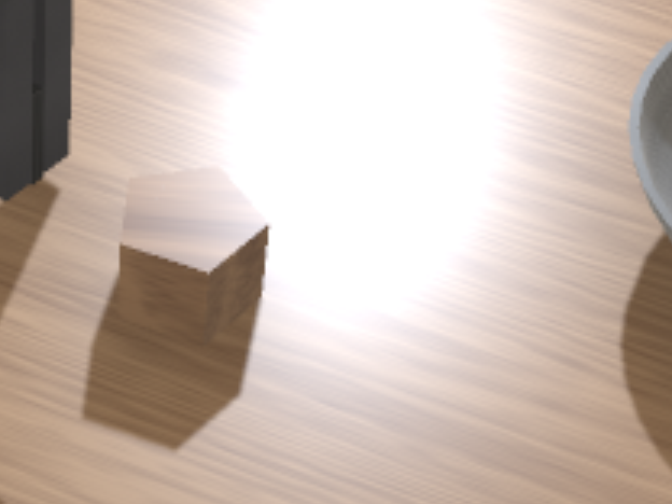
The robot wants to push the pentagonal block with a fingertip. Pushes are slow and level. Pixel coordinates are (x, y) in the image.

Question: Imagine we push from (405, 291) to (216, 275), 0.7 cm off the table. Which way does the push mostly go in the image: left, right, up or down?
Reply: left

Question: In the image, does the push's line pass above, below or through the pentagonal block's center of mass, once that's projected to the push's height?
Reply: Through it

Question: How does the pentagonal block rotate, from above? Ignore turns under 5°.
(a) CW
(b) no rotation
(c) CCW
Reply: b
